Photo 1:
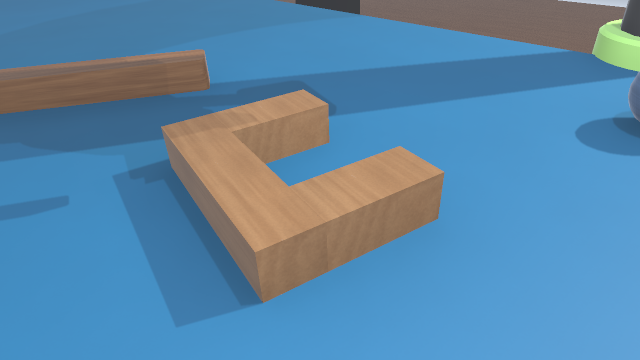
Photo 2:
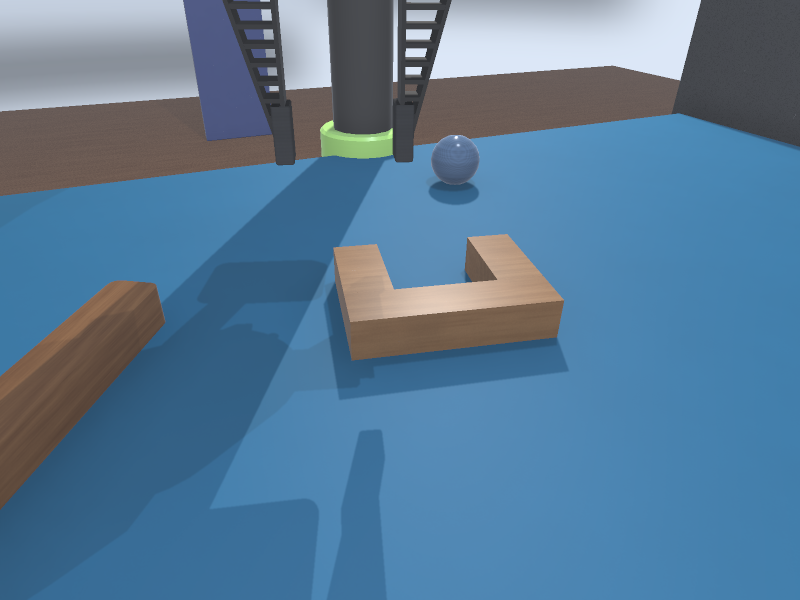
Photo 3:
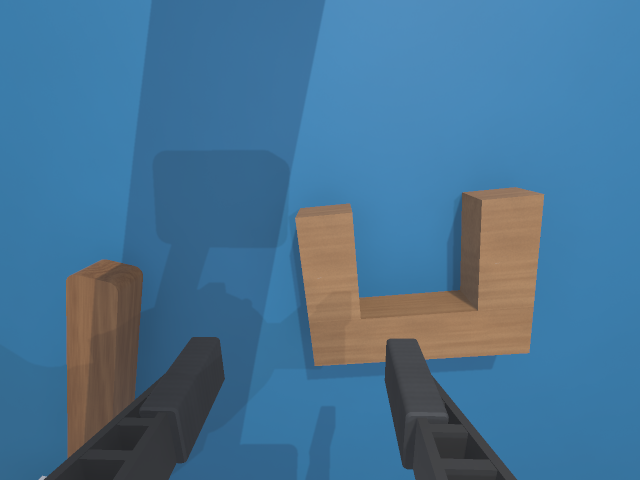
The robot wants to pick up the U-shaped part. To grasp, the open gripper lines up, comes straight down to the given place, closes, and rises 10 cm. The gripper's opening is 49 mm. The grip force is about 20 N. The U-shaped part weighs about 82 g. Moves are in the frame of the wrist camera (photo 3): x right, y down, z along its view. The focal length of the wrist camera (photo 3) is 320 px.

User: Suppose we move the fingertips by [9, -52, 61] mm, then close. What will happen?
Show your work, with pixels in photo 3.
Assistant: Open fingertips: [277, 207] and [377, 206]
Their height above the table: 12 mm
Way in: clear.
The fingers overlap it by 11 mm from their tips.
Width at the pads: 26 mm
Once gripped, the pads press on it head-on.
Weight: about 82 g
Center of mass: [412, 291], 62 mm horizontally from the middle of where it's gripped
The pads can hold that.
Answer: It's held firmly, and lifts cleanly.

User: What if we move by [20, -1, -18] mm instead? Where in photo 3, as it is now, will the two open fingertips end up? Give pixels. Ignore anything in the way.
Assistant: [282, 382] and [485, 385]

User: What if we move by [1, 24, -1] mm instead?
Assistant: [226, 439] and [390, 442]

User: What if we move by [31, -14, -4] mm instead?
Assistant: [325, 315] and [497, 316]
